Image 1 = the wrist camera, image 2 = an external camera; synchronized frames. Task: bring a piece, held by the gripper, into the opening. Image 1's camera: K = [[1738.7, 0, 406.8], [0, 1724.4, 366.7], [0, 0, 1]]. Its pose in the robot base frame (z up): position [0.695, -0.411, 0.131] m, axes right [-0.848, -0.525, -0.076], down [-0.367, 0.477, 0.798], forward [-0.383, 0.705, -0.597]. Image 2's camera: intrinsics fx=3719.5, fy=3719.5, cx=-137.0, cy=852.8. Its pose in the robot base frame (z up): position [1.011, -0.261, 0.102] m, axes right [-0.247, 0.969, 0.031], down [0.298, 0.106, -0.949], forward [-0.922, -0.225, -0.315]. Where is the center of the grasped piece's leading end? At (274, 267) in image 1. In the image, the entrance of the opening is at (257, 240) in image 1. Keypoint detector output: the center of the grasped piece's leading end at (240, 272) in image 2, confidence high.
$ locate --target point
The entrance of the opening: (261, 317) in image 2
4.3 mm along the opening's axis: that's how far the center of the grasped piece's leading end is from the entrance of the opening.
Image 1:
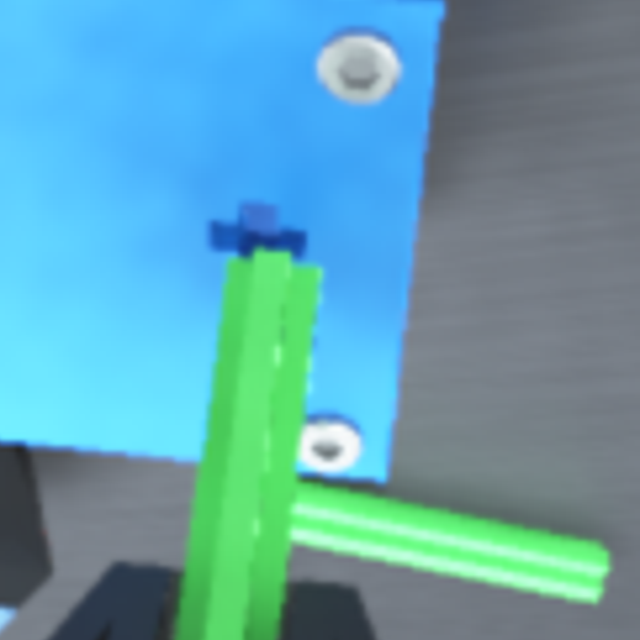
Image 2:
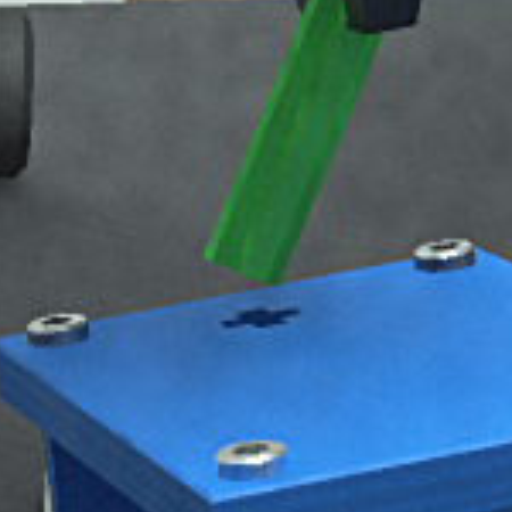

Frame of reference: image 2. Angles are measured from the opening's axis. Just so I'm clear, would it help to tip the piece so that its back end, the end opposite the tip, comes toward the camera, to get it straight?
Yes
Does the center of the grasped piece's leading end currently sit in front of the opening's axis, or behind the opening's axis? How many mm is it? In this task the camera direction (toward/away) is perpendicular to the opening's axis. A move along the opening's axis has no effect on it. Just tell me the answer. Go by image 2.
Behind, 1 mm
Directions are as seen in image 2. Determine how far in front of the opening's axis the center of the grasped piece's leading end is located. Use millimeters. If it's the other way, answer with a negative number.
-1
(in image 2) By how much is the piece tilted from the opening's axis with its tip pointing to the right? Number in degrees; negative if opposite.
-28.6
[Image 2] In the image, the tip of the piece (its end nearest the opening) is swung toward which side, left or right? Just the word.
left
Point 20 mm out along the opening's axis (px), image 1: (223, 412)
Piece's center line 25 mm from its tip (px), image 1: (235, 579)
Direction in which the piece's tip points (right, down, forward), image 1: [0.10, -0.95, 0.28]
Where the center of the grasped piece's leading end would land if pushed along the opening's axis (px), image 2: (245, 316)
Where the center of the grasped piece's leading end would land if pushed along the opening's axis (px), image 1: (281, 233)
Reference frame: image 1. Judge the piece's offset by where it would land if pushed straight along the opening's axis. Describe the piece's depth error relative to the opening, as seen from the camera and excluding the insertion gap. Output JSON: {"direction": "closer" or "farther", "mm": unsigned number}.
{"direction": "closer", "mm": 1}
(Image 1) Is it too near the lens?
Yes
